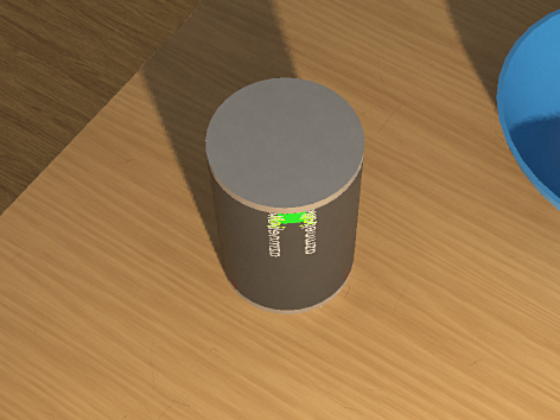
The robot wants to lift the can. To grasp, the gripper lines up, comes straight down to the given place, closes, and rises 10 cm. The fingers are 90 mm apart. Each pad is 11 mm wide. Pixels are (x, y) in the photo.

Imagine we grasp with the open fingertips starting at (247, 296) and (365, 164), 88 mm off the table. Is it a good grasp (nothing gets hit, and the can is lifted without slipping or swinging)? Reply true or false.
false
